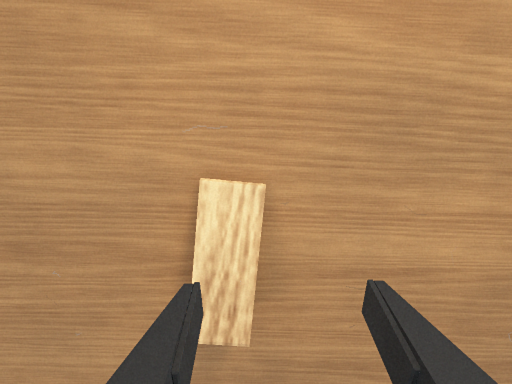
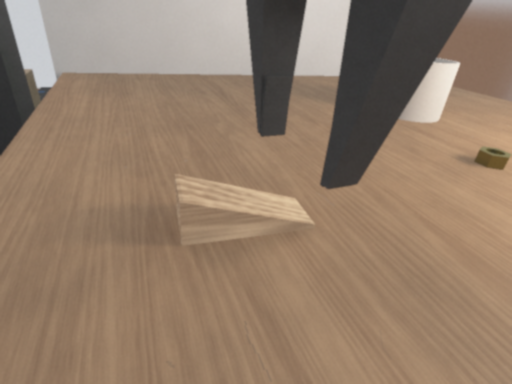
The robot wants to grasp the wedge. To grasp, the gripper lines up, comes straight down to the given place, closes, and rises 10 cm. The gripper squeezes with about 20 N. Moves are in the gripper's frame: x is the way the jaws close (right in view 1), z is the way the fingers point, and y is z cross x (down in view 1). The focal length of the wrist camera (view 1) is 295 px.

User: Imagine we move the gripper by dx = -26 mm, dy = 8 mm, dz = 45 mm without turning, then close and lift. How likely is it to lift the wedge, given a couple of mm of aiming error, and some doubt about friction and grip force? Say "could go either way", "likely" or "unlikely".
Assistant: likely

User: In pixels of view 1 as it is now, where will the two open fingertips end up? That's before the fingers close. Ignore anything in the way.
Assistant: (167, 246) and (282, 245)

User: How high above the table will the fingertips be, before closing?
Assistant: 9 mm

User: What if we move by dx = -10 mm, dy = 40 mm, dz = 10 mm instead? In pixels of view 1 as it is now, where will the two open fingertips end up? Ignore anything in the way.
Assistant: (192, 348) and (323, 346)

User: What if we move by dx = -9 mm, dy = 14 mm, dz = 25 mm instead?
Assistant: (194, 282) and (323, 280)

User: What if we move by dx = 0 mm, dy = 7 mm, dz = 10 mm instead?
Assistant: (207, 294) and (353, 291)

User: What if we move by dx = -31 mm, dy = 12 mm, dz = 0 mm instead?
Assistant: (124, 323) and (279, 320)
